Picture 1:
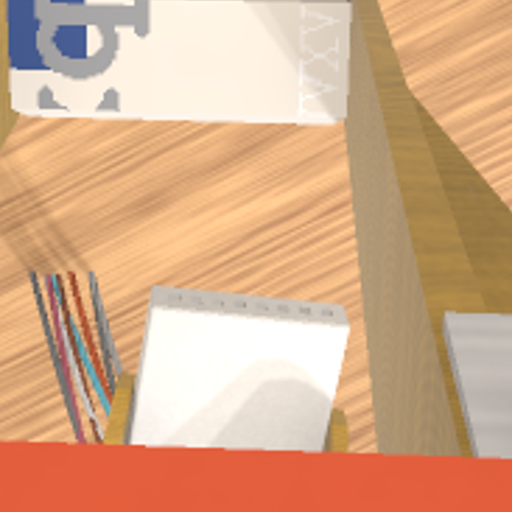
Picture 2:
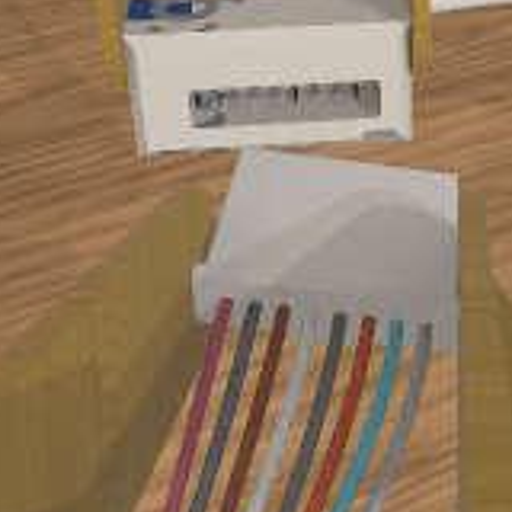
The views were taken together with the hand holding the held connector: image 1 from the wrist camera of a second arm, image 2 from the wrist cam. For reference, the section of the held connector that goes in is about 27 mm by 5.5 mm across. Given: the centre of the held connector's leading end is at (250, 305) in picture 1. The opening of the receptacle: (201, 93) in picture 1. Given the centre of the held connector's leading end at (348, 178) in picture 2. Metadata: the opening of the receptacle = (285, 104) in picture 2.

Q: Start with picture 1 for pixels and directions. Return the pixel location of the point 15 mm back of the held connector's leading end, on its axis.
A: (232, 400)
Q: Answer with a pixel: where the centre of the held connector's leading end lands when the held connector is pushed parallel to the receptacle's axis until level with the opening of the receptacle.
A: (254, 105)
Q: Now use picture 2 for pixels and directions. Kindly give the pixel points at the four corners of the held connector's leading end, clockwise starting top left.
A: (241, 145), (458, 173), (452, 211), (239, 183)
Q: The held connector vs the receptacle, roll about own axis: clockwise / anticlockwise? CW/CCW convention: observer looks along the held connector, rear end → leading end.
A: Clockwise
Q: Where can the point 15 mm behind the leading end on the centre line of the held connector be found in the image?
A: (337, 247)
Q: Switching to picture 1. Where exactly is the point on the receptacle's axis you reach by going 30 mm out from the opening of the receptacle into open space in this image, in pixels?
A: (200, 296)
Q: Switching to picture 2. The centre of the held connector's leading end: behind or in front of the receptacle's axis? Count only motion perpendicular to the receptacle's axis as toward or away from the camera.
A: In front
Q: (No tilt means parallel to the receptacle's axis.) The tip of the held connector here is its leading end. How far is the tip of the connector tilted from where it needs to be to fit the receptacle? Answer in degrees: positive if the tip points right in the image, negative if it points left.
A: +9°
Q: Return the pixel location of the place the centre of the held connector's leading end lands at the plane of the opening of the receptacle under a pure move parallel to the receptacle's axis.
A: (333, 77)
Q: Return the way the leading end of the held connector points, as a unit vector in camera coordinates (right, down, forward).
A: [0.06, -0.52, 0.85]
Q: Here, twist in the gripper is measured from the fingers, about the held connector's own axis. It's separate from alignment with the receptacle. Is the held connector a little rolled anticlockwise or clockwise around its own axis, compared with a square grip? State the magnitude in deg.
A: 7° clockwise
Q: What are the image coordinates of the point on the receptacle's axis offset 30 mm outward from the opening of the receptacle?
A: (292, 214)
